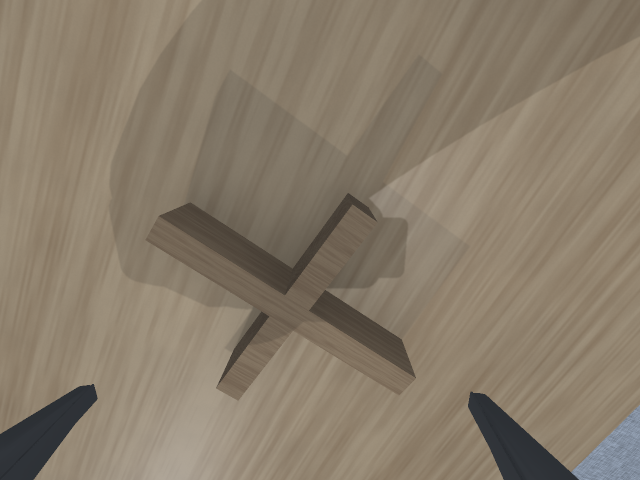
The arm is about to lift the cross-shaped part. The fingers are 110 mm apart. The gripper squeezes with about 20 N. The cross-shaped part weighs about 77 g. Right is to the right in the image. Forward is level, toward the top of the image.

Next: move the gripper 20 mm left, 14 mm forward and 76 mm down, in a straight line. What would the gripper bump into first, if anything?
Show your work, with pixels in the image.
Path of the gripper's tip: (279, 395) to (262, 259)
Height above the table: 98 mm to 21 mm
Nothing is in the way.
Answer: Nothing
